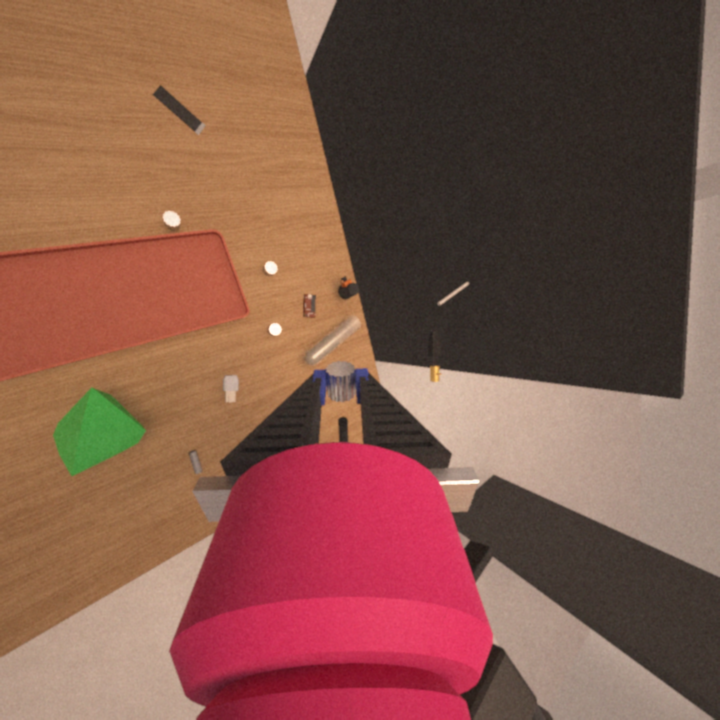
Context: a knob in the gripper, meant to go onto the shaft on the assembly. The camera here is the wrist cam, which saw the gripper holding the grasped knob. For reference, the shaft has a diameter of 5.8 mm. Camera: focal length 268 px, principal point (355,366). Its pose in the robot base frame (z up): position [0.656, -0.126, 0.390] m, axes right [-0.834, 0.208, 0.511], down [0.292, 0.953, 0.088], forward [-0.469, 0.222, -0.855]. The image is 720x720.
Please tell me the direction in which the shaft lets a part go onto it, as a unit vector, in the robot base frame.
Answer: [0.00, 0.93, -0.36]
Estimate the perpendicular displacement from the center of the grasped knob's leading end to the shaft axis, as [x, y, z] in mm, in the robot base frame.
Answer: [1.7, 1.2, 3.0]
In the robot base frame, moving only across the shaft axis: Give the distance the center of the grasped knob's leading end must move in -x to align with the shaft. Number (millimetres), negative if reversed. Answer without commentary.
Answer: -1.7
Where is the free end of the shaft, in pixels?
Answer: (342,419)
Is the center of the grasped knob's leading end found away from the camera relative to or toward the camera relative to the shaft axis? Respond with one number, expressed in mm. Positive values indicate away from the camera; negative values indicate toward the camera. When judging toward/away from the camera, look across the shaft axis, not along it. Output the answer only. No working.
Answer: 3.7
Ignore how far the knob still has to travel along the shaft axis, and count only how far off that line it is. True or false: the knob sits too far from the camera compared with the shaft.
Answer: True
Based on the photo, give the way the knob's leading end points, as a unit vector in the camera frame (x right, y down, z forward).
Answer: [0.01, 0.86, 0.52]
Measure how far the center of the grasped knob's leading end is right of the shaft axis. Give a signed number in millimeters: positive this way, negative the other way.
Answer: -0.1
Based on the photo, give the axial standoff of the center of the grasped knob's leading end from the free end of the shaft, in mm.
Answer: 16.8 mm
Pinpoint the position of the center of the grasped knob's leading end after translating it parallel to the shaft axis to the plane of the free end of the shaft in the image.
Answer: (342,415)
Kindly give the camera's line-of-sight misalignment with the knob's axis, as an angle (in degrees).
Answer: 53°
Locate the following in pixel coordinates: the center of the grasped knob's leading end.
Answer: (341,393)
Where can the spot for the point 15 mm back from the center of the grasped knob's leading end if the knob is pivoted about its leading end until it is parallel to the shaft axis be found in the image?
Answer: (340,371)
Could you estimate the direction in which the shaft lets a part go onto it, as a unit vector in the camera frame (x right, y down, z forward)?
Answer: [0.01, 0.86, 0.52]
